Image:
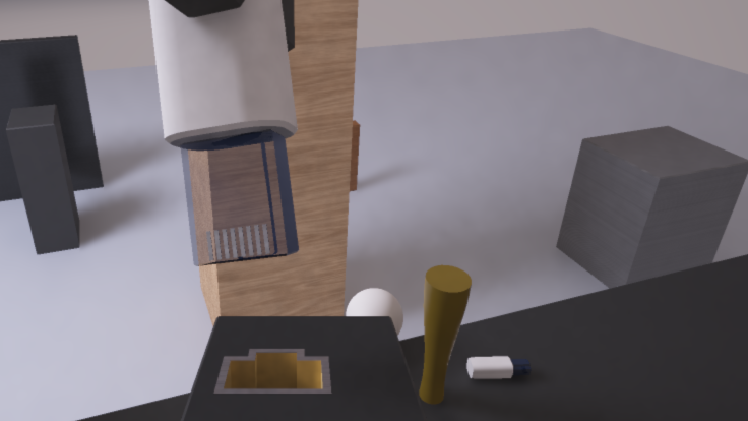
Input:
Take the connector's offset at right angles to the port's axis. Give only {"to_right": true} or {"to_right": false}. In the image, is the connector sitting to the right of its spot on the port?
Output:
{"to_right": false}
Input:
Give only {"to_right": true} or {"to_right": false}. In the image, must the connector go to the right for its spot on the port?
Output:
{"to_right": true}
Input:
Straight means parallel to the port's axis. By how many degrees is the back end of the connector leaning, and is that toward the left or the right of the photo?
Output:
6°, toward the left.
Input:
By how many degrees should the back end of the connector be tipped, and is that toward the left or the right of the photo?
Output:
6°, toward the right.
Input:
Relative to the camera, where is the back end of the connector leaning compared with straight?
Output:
Away from the camera
